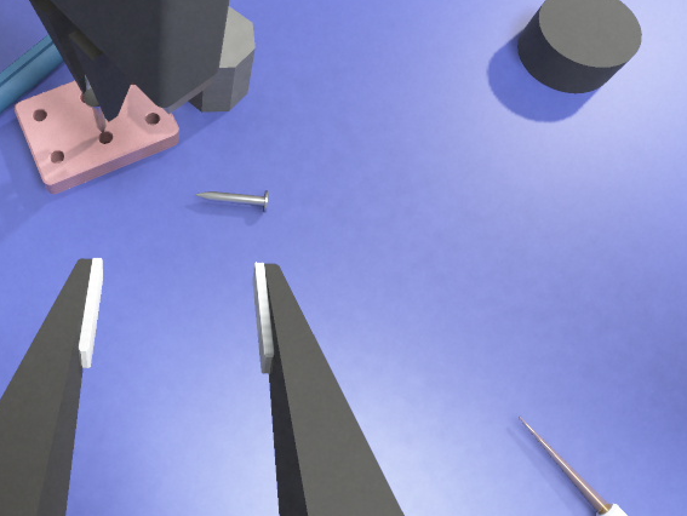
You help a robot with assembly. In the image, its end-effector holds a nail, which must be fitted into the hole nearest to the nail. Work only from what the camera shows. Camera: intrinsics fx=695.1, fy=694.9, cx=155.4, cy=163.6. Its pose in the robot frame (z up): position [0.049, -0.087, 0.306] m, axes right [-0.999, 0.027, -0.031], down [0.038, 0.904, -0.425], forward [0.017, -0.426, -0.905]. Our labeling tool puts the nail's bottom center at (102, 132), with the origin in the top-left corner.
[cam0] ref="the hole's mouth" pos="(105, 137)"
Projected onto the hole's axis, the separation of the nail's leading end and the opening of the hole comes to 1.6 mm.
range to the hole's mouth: 33.2 cm
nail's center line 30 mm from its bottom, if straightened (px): (96, 100)
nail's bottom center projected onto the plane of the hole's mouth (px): (103, 133)
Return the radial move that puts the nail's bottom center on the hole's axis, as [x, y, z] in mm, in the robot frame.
[-1.0, 1.8, 0.0]
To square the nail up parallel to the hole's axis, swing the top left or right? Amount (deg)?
0.0°
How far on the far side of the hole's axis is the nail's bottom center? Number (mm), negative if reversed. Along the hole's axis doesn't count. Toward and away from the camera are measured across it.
2.0
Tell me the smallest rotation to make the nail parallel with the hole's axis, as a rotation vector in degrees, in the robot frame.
[0, 0, 0]
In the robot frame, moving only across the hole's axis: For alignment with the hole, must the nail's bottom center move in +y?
yes
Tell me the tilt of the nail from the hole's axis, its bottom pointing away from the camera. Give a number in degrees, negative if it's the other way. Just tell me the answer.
0.0
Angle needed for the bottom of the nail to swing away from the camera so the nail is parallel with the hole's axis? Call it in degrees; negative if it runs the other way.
0.0
